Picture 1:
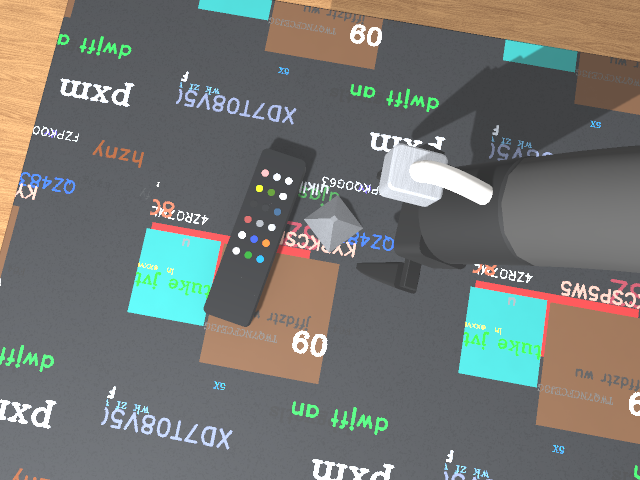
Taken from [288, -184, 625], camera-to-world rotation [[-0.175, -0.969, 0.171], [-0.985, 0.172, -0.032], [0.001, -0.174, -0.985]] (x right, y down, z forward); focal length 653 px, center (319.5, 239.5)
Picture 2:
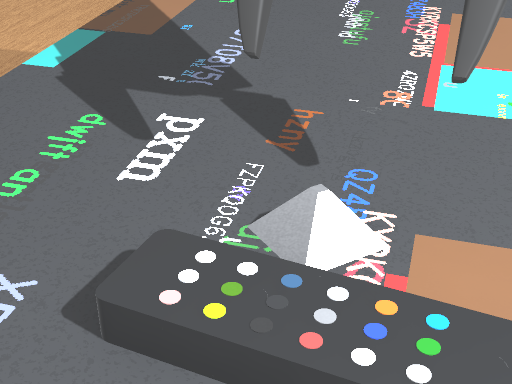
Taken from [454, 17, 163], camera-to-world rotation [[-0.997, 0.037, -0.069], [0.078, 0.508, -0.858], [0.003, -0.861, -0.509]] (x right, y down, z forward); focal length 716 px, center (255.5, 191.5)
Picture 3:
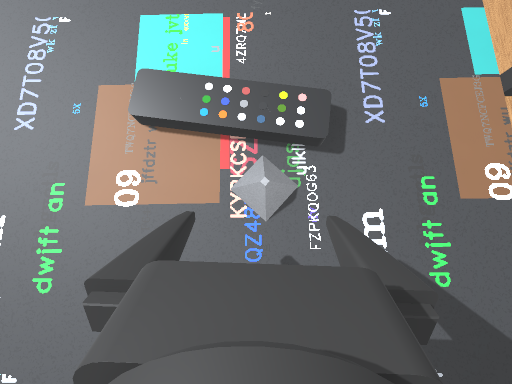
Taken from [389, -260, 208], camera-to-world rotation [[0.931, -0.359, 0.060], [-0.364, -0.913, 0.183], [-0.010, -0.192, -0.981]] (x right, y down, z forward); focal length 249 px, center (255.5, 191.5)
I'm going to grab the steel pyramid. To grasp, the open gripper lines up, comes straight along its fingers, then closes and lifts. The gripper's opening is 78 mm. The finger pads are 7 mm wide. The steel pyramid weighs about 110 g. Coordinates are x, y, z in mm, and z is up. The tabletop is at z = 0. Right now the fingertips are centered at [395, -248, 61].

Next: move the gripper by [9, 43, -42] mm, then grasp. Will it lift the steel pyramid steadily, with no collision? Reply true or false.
false

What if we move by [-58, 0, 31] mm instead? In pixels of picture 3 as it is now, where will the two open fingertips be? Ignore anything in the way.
[57, 255] and [227, 261]

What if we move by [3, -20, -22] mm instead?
[217, 246] and [334, 250]

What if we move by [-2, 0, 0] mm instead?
[191, 217] and [322, 221]
